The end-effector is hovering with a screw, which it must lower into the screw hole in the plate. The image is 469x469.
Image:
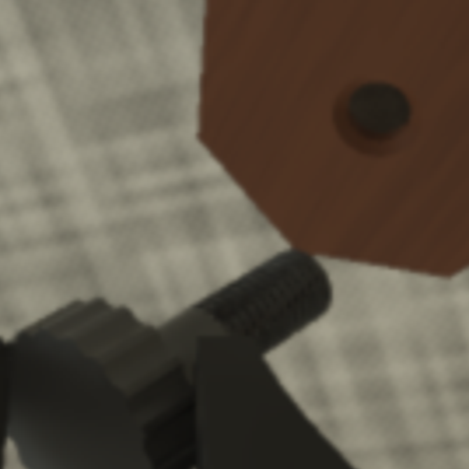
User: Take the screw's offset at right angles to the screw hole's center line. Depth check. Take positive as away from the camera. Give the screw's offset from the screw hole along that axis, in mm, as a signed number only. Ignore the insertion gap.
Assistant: -2.5

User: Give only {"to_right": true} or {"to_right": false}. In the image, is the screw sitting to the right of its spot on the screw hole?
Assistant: {"to_right": false}

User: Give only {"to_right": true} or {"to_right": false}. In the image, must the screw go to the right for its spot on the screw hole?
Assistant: {"to_right": true}

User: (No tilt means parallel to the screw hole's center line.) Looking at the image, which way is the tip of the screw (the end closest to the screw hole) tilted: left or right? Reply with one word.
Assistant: right

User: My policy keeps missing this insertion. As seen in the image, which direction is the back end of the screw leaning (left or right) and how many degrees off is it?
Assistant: Left, 26 degrees

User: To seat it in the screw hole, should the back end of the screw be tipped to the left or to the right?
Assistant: right
